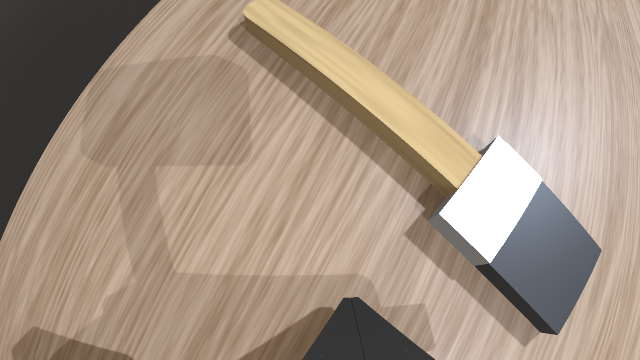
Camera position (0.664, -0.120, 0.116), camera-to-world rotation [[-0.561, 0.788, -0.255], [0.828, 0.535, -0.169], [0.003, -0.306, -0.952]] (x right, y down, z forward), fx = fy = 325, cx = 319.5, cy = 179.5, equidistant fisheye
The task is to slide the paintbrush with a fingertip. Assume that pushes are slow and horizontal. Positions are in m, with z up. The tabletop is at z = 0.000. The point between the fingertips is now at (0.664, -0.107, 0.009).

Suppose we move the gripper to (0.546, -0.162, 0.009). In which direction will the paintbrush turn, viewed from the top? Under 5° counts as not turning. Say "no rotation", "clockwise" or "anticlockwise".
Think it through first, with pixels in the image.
The push goes from (350, 302) to (384, 8).
In the image, it goes mostly up.
The center of mass is at (452, 165).
The push's line passes left of the center of mass.
Pushing up, left of the center of mass, turns it clockwise.
Answer: clockwise
